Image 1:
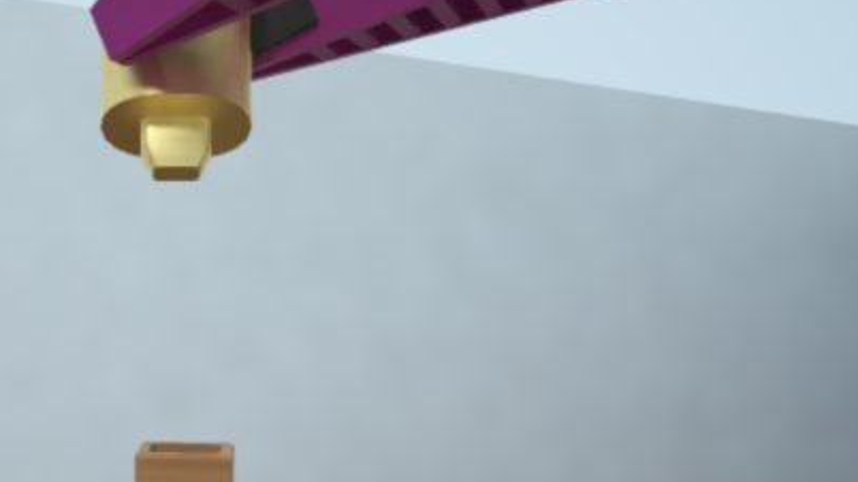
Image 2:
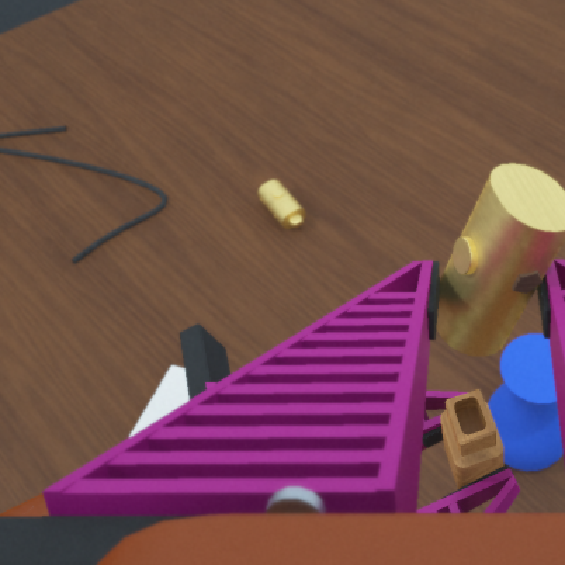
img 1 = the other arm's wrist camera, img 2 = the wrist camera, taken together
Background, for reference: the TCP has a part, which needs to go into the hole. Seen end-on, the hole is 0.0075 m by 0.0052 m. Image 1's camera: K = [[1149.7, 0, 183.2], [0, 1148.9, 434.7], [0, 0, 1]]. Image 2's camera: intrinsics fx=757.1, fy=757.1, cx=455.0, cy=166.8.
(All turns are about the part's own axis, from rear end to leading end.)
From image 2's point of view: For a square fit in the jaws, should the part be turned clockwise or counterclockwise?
Clockwise

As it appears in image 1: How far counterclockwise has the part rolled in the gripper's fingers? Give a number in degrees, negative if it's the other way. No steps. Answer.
-24
